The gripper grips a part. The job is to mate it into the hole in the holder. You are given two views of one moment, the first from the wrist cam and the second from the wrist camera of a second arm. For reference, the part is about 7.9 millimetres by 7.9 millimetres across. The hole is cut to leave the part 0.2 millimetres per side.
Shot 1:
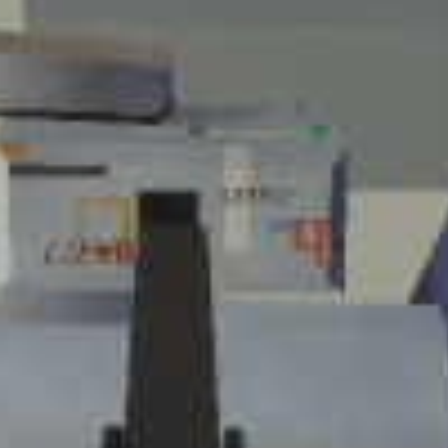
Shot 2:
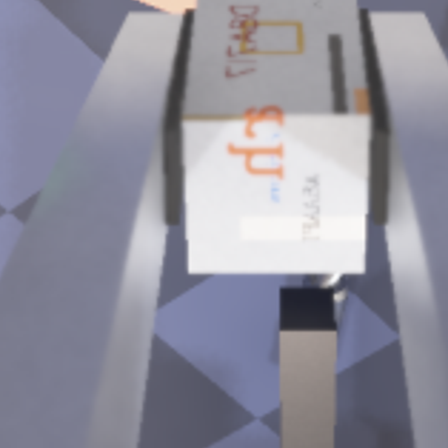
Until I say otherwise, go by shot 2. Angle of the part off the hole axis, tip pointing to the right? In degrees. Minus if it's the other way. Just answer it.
0
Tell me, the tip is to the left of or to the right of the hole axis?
Right
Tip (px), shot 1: [172, 259]
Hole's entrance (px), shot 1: [167, 221]
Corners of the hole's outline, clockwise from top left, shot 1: [135, 190], [200, 191], [199, 252], [135, 251]
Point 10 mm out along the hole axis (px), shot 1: [167, 245]
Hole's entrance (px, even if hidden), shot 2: [278, 154]
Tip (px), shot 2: [307, 308]
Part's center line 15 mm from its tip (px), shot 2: [306, 384]
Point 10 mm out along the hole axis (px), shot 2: [278, 214]
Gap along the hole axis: 27.8 mm
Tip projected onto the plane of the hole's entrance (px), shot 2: [309, 151]
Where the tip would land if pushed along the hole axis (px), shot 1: [173, 190]
